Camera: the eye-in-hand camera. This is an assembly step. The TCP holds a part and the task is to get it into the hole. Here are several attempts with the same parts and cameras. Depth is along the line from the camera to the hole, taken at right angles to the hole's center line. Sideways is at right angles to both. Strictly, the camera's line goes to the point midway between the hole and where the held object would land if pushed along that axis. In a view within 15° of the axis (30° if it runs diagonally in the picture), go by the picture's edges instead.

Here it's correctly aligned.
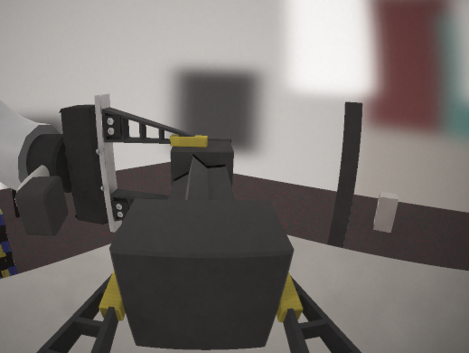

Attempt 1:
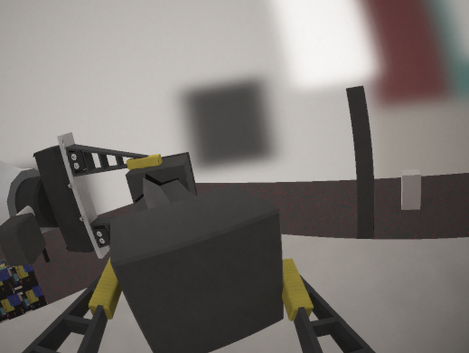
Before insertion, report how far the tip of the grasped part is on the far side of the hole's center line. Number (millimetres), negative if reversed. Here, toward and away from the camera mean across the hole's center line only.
0.0
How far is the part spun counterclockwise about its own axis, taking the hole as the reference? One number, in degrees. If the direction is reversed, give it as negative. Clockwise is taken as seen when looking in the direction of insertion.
-1
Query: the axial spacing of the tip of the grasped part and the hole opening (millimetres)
8.8

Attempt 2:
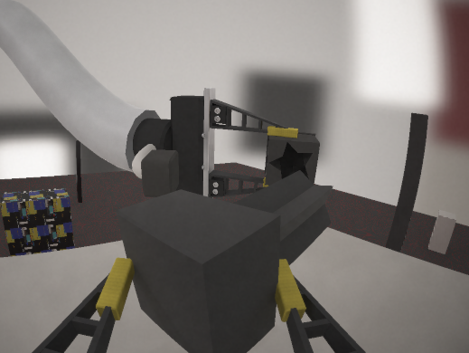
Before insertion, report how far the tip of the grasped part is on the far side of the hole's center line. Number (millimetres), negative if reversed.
5.0
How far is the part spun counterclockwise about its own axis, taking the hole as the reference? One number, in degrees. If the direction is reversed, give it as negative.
9
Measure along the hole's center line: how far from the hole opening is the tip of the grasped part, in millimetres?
Can't tell exactly from this far: about 60 to 84 mm. A closer look would help.

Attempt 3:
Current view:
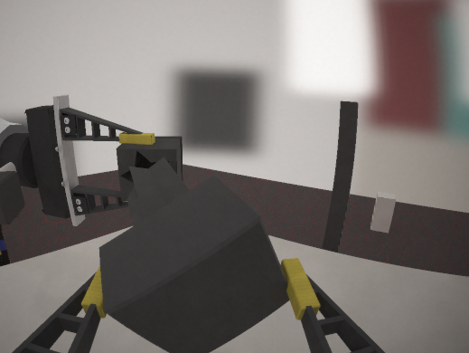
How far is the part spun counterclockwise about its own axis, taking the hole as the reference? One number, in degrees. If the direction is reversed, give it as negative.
27
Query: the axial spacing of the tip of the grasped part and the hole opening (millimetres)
13.3

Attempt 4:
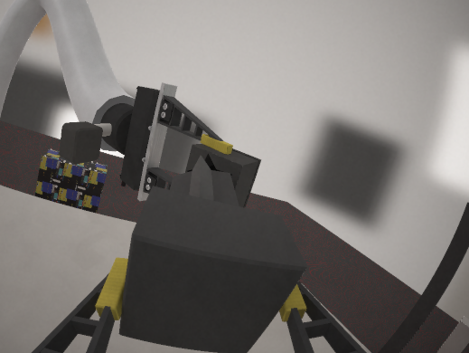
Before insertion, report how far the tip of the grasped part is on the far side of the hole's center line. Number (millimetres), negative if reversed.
-2.7
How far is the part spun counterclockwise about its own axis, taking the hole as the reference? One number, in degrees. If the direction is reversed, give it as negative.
-1
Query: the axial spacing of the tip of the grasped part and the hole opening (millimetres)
12.9

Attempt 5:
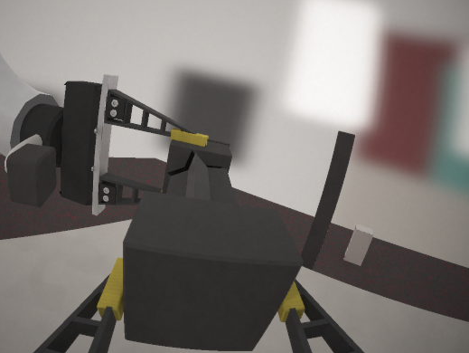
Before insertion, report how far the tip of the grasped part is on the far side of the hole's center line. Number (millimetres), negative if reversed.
-0.1
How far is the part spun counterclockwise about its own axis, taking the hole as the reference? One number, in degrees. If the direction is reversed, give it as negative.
1
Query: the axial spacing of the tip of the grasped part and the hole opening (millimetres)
5.4
